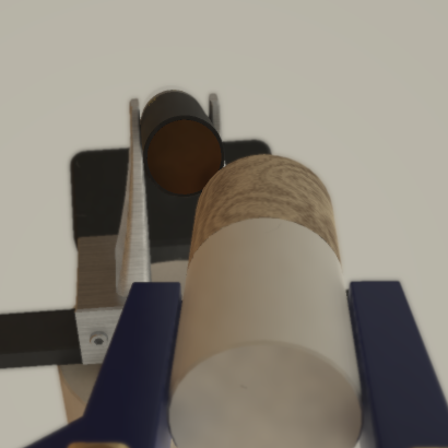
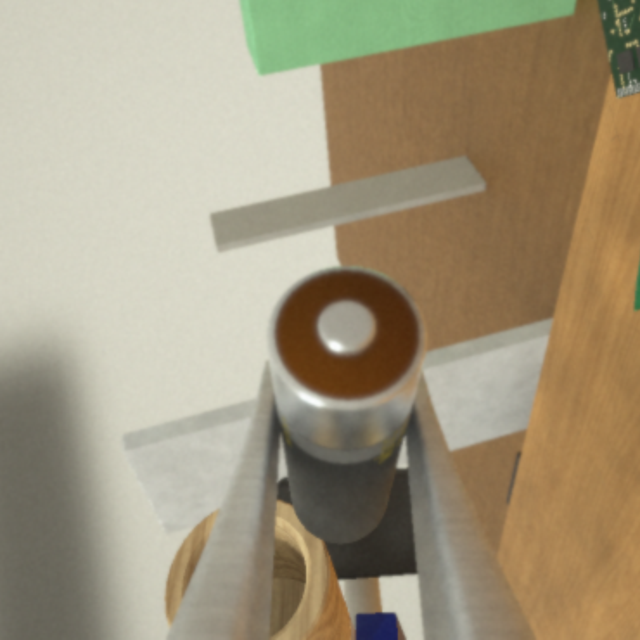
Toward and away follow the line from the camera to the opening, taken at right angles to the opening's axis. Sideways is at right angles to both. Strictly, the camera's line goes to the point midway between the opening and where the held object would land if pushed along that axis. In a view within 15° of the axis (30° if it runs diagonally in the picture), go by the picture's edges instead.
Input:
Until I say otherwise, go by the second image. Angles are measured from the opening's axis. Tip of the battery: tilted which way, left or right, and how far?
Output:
3° to the left

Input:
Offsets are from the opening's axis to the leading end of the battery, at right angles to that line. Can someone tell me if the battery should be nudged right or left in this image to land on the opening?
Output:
It should be nudged left.

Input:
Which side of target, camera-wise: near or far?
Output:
Far.

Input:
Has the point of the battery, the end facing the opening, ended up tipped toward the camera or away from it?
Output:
Away from it

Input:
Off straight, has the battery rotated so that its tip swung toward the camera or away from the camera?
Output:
Away from the camera

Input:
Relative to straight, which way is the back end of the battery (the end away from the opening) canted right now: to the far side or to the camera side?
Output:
Camera side
